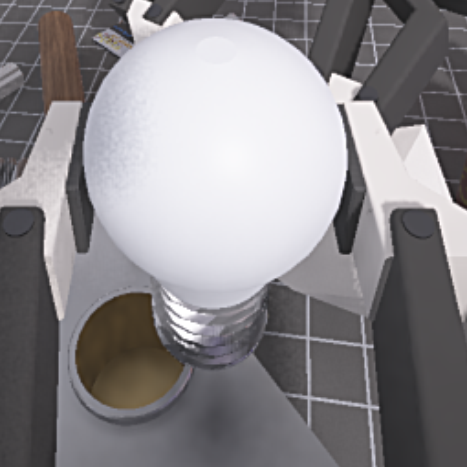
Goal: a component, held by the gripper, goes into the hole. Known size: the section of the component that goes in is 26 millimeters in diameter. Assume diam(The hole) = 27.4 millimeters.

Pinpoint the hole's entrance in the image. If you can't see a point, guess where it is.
(131,346)
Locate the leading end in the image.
(209,312)
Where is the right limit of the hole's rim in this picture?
(187,337)
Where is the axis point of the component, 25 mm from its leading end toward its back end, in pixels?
(211,246)
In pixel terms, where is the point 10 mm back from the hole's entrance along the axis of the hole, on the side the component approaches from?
(128,322)
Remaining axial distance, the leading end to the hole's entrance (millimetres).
17.2 mm
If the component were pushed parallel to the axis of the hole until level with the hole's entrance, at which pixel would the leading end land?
(211,353)
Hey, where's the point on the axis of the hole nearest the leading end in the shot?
(125,304)
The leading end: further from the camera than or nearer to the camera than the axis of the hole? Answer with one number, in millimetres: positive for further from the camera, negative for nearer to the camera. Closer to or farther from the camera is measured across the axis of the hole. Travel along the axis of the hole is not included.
-4.7
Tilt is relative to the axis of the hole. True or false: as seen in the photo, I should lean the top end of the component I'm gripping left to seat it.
True
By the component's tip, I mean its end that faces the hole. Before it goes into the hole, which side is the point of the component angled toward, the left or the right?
It's angled toward the left.
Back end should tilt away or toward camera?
away
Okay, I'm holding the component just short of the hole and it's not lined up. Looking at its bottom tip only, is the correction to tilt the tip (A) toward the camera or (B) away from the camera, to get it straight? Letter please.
A
